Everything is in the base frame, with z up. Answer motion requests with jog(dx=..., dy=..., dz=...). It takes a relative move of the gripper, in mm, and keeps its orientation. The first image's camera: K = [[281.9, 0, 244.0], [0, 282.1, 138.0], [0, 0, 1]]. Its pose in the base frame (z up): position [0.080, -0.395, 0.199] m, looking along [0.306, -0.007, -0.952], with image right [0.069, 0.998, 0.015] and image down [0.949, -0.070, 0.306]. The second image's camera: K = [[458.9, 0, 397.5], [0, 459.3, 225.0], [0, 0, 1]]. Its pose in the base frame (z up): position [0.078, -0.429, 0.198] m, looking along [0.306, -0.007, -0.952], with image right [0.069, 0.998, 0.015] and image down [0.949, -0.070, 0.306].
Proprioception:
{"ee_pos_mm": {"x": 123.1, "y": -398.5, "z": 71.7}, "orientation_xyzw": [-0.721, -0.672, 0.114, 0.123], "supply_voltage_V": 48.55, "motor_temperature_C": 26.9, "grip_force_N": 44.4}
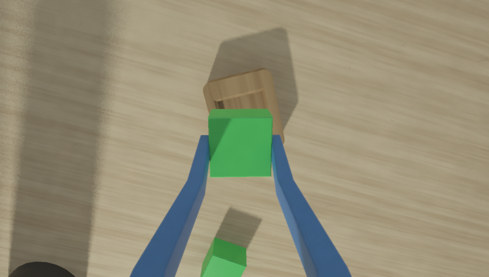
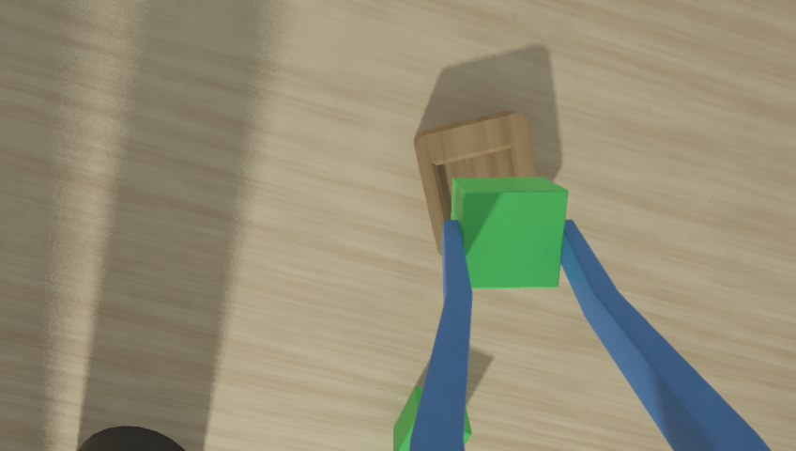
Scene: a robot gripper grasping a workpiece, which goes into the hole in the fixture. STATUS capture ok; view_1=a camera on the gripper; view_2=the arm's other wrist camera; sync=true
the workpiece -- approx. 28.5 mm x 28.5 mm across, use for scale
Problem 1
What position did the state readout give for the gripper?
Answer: {"x": 123.1, "y": -398.5, "z": 71.7}

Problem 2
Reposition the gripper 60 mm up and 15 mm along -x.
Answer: jog(dx=-15.0, dy=0.0, dz=60.0)

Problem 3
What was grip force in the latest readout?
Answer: 44.4 N
